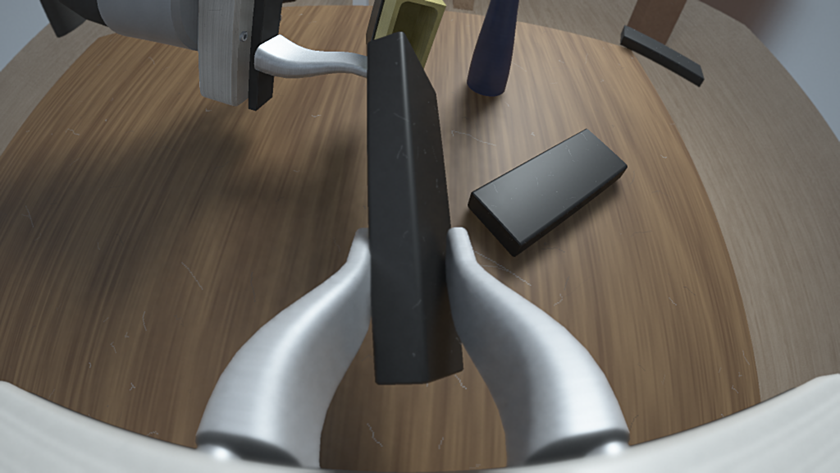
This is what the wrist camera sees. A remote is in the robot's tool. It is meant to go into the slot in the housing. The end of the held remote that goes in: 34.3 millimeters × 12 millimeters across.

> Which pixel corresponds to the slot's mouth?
(407, 47)
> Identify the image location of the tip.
(404, 69)
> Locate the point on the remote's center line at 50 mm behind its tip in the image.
(414, 210)
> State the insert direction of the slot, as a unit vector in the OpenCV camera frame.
[-0.12, -0.78, 0.62]
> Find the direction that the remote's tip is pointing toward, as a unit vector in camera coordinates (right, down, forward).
[-0.07, -0.95, 0.30]
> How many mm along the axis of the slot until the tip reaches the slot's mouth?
21.0 mm
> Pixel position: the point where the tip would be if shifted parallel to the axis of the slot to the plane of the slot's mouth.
(399, 46)
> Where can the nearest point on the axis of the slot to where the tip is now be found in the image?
(413, 71)
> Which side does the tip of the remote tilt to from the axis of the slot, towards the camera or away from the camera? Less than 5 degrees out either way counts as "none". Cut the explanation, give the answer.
towards
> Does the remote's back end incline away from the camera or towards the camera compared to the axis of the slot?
away
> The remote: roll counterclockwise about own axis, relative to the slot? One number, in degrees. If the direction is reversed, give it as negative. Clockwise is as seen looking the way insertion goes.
38
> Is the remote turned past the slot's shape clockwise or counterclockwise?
counterclockwise
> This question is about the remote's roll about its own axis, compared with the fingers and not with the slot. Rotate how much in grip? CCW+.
-20°
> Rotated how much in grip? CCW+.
+20°
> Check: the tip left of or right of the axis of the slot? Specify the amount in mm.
left, 2.8 mm
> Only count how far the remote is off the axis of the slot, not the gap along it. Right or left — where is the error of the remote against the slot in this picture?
Left
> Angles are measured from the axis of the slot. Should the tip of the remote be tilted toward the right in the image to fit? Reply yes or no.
no
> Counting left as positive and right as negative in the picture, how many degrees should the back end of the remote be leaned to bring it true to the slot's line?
-7°
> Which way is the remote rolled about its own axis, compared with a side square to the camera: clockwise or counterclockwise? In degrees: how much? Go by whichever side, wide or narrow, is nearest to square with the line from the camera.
counterclockwise, 18 degrees
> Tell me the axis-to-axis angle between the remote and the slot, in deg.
21 degrees
